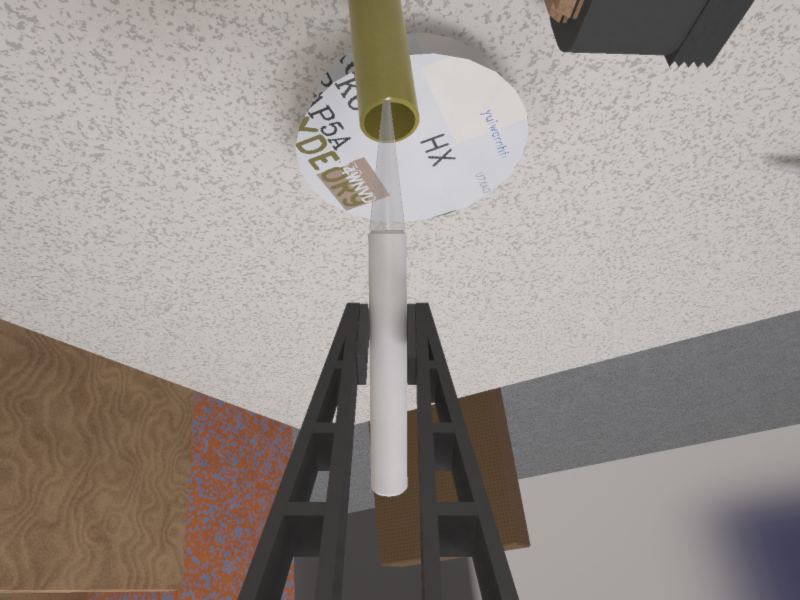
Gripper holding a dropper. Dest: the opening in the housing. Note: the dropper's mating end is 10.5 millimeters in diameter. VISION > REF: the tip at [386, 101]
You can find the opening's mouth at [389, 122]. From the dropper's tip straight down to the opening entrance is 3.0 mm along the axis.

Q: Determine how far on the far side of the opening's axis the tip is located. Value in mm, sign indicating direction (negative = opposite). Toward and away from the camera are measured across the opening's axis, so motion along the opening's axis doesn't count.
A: -10.8

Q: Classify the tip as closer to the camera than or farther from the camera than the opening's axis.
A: closer

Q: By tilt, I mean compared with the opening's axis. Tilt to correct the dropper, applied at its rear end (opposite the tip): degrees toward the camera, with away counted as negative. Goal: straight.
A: 35°

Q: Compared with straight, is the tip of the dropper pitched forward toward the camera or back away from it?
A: The tip is pitched forward toward the camera.

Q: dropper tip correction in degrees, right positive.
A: -7

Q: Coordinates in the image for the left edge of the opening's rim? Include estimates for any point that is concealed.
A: [364, 125]

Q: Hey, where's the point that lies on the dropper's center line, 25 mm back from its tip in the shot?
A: [387, 192]

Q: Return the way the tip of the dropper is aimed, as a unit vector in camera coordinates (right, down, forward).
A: [0.00, -0.99, -0.13]

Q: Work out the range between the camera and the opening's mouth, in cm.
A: 18.6 cm

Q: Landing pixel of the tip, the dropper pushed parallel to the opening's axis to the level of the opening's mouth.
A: [385, 94]

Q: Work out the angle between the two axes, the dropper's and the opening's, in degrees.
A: 36
